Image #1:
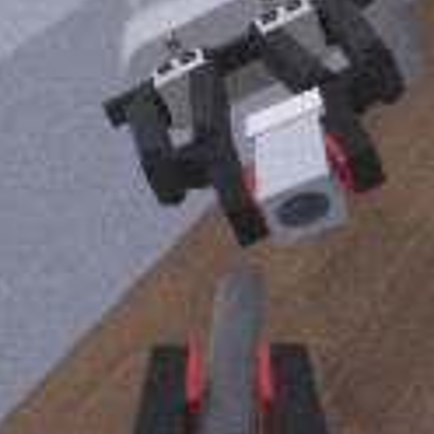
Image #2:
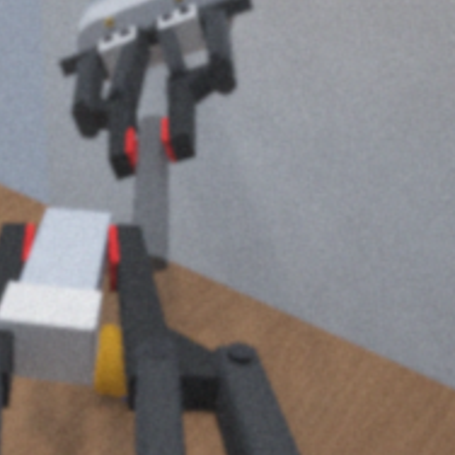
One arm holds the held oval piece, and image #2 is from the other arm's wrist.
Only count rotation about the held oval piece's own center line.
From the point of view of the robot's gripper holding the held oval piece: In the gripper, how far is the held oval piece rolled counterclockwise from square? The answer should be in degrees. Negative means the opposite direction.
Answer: 22
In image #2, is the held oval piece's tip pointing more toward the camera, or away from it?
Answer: toward
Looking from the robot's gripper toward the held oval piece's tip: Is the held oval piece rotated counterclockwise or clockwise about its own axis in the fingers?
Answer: counterclockwise
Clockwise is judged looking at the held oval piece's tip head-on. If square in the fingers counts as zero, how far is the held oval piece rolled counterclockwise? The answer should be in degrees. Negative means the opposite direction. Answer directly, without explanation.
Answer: -22
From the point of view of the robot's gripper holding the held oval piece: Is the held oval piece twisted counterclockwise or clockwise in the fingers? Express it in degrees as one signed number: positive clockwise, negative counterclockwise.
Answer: -22
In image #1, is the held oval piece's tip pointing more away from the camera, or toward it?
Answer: away
